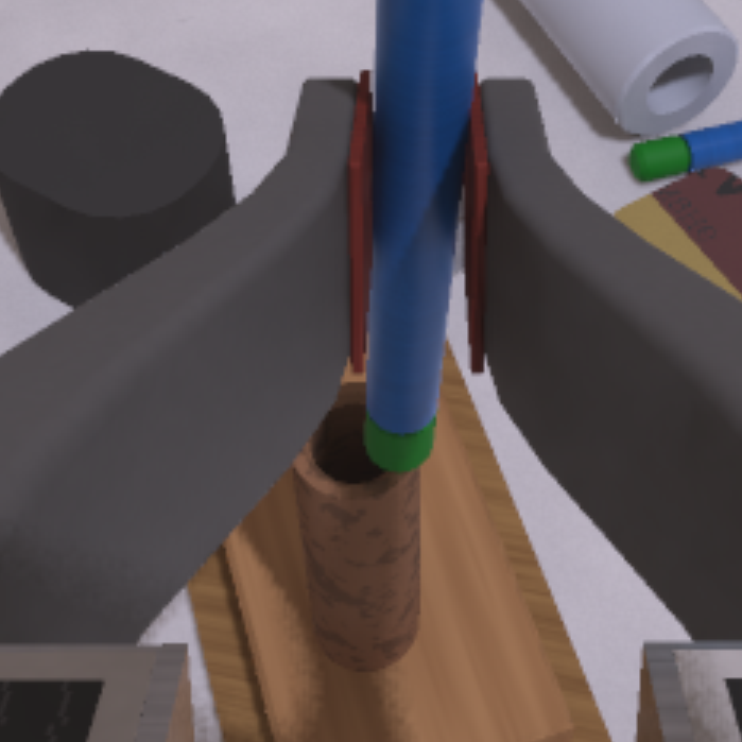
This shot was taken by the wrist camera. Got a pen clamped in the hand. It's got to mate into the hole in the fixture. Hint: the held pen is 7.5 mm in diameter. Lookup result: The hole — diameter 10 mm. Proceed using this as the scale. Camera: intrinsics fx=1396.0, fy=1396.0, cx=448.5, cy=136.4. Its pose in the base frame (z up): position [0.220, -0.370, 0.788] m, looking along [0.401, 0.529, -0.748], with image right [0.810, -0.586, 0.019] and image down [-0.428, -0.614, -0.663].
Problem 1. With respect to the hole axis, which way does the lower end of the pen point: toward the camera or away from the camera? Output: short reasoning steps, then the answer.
If it were straight, the pen would be seen about 29° from end-on
It's seen about 26° from end-on
Its top leans 29 - 26 = 3° toward the camera, so its lower end points away from the camera
Final answer: away
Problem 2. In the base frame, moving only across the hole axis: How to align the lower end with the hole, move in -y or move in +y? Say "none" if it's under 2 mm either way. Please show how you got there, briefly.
Move right ≈ -4.8 mm, along [0.85, -0.53, 0.00]
Move away from the camera ≈ 1.1 mm, along [0.53, 0.85, 0.00]
y: -4.8 × -0.53 + 1.1 × 0.85 = 3.5 mm
Final answer: +y
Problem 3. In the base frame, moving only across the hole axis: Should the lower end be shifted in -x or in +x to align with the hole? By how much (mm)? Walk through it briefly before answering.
Move right ≈ -4.8 mm, along [0.85, -0.53, 0.00]
Move away from the camera ≈ 1.1 mm, along [0.53, 0.85, 0.00]
x: -4.8 × 0.85 + 1.1 × 0.53 = -3.5 mm
Final answer: -x, 3.5 mm
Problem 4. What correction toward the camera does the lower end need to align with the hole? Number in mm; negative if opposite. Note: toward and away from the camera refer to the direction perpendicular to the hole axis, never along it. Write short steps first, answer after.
Lower end at [399, 444], hole at [355, 438]
Gap along the axis ≈ 0.3 mm
Pushed straight in, it lands at [399, 445]
Its miss has a component of 9.2 px toward the camera
Scale that way ≈ 8.1 px/mm
Offset = 9.2 / 8.1 = 1.1 mm
Final answer: -1.1
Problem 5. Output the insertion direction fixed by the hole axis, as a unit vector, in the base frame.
[0.00, 0.00, -1.00]
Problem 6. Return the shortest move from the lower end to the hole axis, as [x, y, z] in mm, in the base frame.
[-3.5, 3.5, 0.0]
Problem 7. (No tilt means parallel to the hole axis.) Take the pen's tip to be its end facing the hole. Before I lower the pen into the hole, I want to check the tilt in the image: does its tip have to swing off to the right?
Yes
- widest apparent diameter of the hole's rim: 91 px
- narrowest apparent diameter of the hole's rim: 80 px
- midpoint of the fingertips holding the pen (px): [418, 163]
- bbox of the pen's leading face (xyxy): [374, 421, 424, 467]
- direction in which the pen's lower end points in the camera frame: [-0.06, 0.62, 0.79]
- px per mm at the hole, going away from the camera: 8.1
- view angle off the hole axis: 29°
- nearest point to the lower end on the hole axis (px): [355, 437]
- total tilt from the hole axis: 4°
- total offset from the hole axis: 4.9 mm
